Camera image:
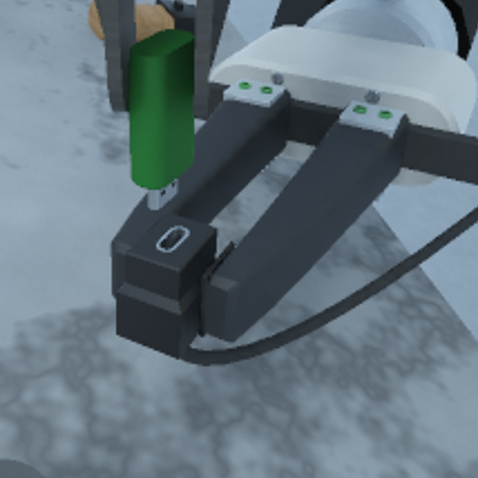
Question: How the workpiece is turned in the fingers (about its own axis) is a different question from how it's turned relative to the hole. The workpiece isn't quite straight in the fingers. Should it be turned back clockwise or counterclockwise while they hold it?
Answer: It should be turned back counterclockwise, 30 degrees.

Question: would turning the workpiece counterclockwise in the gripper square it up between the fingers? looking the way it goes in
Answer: yes

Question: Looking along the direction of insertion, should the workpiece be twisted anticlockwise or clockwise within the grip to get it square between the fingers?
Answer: anticlockwise

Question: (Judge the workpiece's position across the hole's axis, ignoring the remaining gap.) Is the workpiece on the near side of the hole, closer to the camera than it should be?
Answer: Yes

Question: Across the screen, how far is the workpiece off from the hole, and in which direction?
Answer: 2.3 mm to the left

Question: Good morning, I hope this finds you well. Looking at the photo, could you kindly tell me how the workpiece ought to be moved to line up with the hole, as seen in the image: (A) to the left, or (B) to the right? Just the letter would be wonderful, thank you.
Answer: B

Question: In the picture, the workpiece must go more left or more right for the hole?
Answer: More right

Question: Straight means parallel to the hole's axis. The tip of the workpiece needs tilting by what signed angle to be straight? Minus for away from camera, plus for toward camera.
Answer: +5°

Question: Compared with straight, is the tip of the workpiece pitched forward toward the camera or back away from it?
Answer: The tip is pitched back away from the camera.
